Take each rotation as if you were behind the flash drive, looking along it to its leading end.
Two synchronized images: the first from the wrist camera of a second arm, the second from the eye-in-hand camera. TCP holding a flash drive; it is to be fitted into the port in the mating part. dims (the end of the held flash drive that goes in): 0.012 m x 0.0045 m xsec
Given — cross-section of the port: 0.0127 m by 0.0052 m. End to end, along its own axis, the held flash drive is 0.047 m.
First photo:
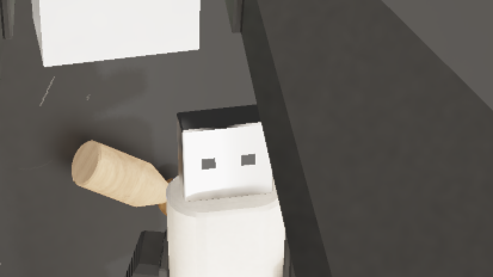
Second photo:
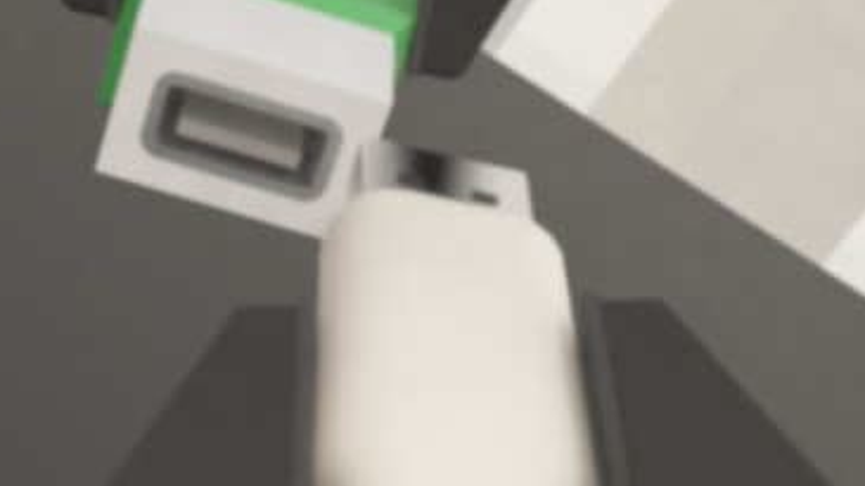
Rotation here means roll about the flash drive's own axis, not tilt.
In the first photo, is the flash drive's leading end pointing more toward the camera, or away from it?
toward
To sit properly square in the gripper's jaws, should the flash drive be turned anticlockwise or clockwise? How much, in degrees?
anticlockwise, 16°
